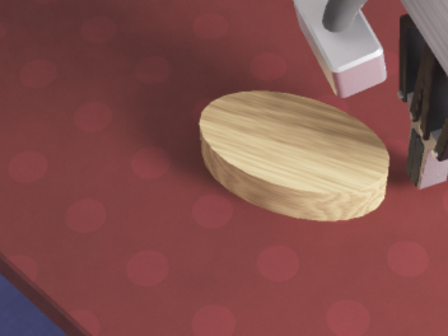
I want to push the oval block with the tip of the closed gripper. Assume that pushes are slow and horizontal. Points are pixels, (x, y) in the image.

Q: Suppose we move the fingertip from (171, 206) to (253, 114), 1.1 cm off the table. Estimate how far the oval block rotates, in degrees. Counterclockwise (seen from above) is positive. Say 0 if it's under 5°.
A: -42
